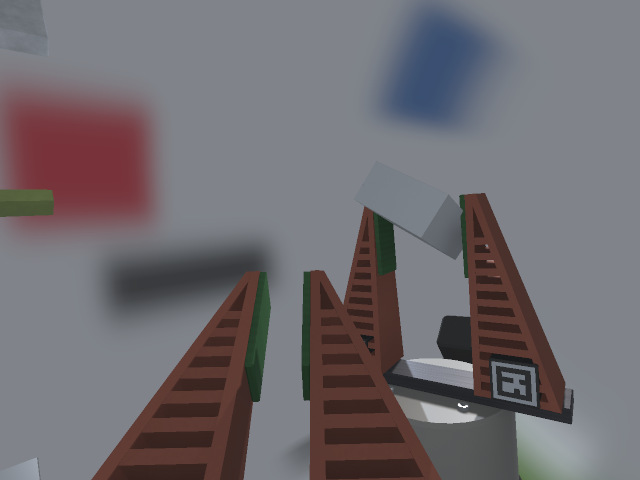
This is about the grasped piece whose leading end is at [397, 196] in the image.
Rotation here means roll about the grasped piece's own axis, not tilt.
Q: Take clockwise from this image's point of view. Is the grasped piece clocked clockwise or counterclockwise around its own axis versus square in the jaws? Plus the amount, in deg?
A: clockwise, 30.4 degrees
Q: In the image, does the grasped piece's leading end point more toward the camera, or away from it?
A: toward
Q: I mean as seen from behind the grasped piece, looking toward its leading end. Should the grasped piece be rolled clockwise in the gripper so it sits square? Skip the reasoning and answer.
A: yes
